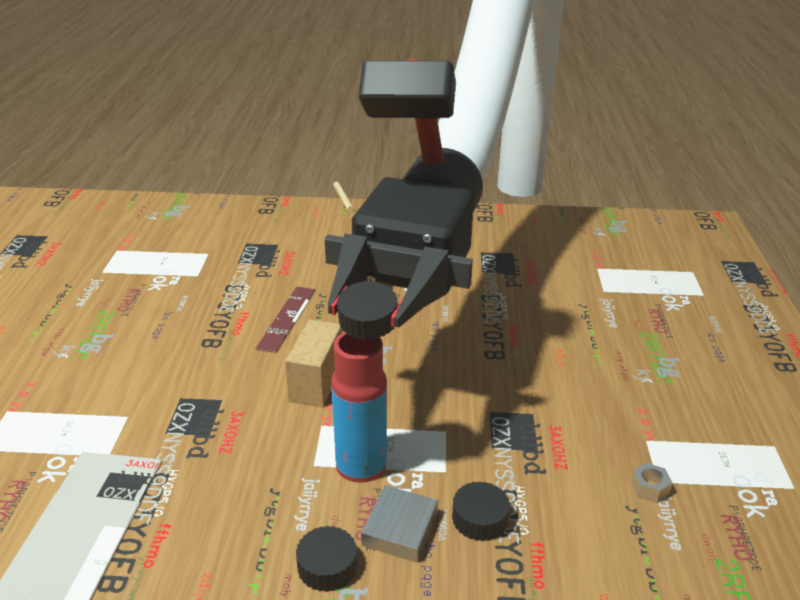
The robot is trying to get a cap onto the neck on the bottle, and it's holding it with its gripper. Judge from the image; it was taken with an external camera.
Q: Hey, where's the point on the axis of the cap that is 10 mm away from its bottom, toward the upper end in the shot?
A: (367, 305)

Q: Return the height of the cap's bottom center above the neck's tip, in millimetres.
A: 15.9 mm

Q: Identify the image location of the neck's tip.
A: (358, 343)

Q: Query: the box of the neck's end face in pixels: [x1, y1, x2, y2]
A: [334, 329, 381, 357]

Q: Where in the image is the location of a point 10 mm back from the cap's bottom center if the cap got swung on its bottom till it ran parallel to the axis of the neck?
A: (368, 303)

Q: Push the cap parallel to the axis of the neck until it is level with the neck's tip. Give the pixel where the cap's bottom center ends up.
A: (368, 343)

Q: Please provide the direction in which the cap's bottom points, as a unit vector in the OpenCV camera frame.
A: [0.03, 0.75, 0.66]

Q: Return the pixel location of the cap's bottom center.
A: (368, 319)

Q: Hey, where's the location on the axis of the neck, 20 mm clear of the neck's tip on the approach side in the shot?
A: (357, 312)

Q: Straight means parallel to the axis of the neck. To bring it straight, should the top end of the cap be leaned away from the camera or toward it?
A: Lean it 7 degrees away from the camera.

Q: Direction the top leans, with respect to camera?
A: Toward the camera.
